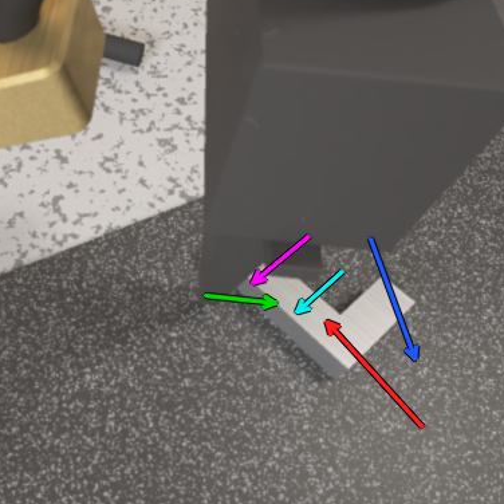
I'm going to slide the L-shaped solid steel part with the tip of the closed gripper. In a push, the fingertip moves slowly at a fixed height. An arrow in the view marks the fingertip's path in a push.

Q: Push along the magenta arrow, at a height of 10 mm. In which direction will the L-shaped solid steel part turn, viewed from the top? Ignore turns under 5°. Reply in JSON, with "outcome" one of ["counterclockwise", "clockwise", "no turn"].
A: {"outcome": "counterclockwise"}
